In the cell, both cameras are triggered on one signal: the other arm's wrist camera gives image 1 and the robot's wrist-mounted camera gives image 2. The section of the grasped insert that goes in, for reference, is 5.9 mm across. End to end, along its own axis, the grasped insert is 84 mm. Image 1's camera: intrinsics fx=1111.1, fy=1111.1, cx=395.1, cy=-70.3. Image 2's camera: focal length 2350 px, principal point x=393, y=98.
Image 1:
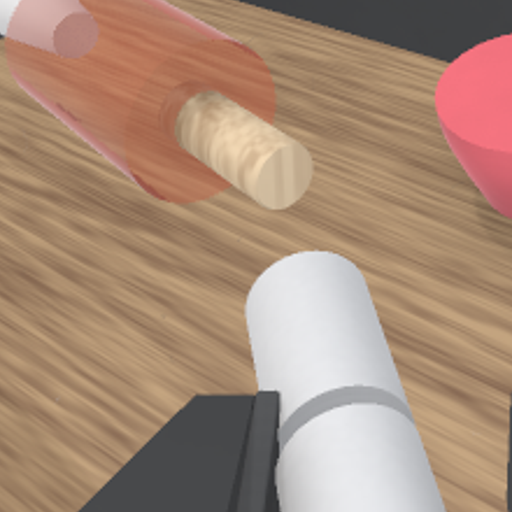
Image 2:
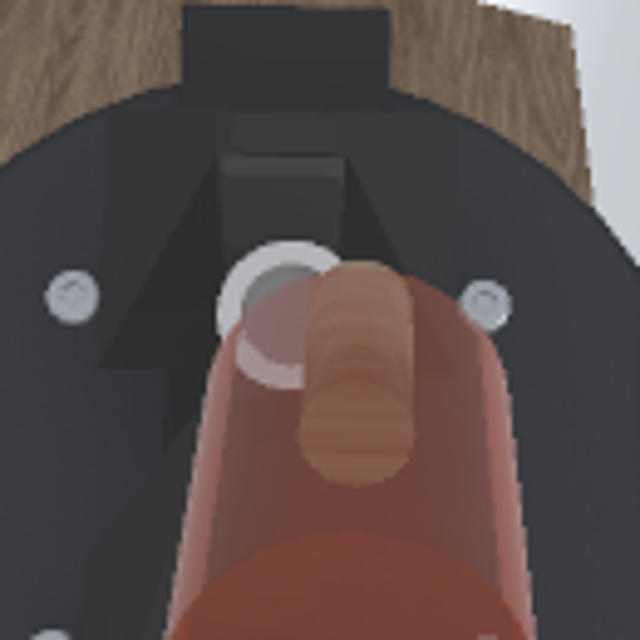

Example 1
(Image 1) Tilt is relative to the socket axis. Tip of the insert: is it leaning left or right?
Right.

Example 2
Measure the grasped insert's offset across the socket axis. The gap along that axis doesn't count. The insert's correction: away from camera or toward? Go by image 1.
Away from the camera.
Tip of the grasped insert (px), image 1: x=285, y=177
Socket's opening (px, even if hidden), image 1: x=307, y=304
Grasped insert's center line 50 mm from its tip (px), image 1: x=39, y=10
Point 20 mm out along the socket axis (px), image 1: x=270, y=165
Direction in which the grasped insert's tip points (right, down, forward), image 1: [0.64, 0.22, -0.74]
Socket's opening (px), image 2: x=291, y=314
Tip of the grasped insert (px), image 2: x=360, y=305
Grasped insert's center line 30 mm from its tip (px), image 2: x=352, y=575
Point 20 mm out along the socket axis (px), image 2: x=292, y=300
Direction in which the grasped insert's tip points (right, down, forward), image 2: [0.00, -0.32, 0.95]
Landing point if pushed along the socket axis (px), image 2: x=354, y=312
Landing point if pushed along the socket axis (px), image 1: x=308, y=259
